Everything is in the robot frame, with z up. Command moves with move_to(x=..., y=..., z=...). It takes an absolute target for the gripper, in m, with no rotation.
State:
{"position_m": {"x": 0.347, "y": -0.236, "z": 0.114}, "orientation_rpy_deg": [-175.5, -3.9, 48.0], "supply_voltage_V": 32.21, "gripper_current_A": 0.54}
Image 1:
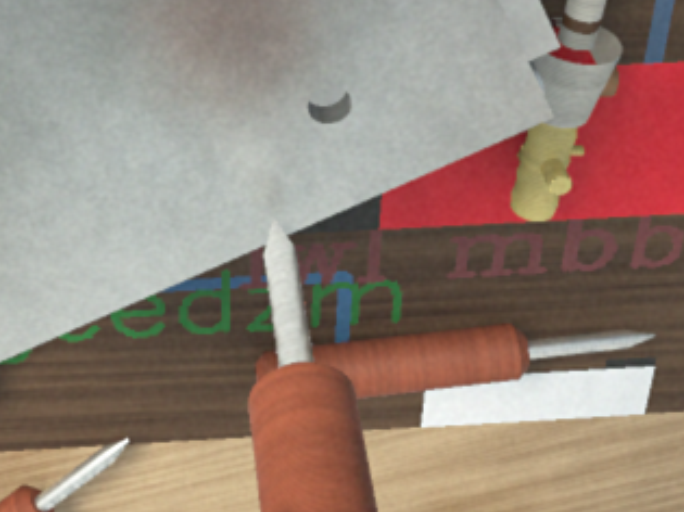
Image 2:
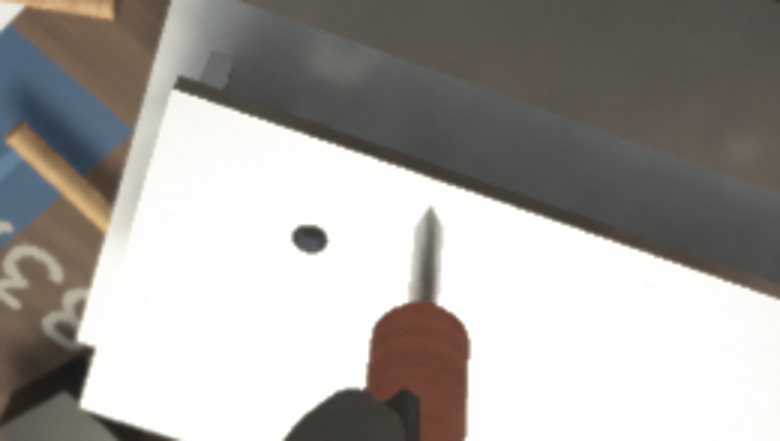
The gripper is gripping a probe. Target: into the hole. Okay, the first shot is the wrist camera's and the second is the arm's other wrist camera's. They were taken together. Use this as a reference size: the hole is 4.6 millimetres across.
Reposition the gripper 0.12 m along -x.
move_to(x=0.227, y=-0.236, z=0.114)
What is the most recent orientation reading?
[-175.5, -3.9, 48.0]
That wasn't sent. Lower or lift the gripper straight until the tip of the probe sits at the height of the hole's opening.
move_to(x=0.347, y=-0.236, z=0.113)
